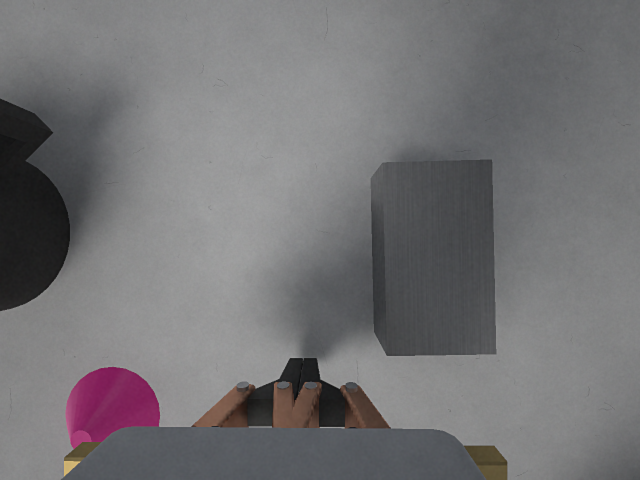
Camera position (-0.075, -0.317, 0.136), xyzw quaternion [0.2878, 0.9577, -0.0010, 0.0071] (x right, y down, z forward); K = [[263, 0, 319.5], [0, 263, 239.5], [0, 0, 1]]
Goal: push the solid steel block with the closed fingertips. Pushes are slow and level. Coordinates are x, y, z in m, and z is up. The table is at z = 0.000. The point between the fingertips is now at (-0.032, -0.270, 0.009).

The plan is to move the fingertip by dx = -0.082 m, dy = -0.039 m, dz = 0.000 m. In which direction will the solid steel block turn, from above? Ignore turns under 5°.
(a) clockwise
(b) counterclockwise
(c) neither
a
